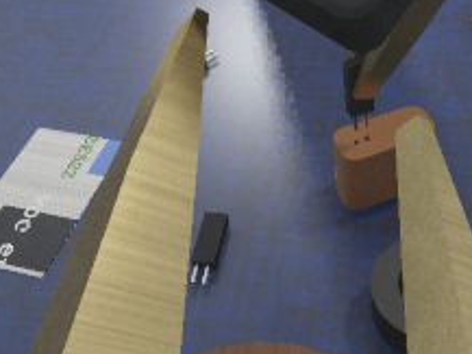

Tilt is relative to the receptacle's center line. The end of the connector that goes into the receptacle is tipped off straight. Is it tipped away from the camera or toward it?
toward

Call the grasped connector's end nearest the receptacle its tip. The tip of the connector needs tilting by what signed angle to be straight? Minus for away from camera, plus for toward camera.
-6°
